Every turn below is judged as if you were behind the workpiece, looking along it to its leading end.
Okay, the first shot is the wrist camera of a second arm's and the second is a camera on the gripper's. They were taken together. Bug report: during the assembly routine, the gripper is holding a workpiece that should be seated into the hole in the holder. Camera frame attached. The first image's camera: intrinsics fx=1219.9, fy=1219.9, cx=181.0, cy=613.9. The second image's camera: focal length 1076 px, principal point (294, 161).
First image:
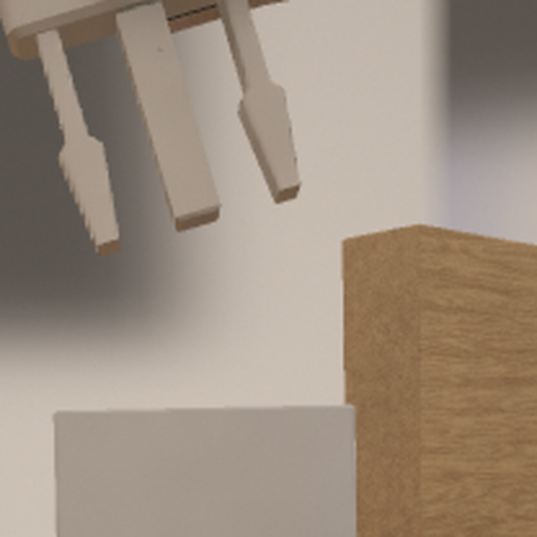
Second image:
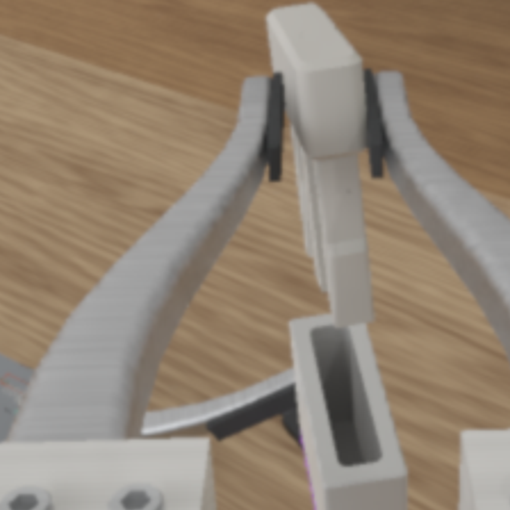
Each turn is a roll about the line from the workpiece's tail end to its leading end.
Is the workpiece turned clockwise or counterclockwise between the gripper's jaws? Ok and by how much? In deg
9 degrees counterclockwise
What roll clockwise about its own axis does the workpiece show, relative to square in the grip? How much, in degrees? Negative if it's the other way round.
-9
